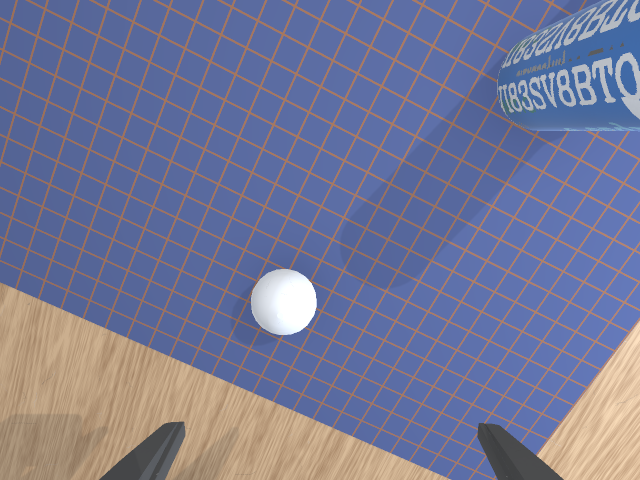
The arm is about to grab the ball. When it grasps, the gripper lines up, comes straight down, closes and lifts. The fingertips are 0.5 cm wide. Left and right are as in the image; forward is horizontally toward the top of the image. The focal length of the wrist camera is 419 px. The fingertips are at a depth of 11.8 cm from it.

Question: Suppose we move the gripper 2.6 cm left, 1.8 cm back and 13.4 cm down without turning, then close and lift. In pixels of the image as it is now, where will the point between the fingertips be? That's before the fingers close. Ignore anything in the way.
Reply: [285, 300]

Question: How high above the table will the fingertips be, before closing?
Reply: 2.0 cm

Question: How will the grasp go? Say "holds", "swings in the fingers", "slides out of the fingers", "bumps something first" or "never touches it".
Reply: holds
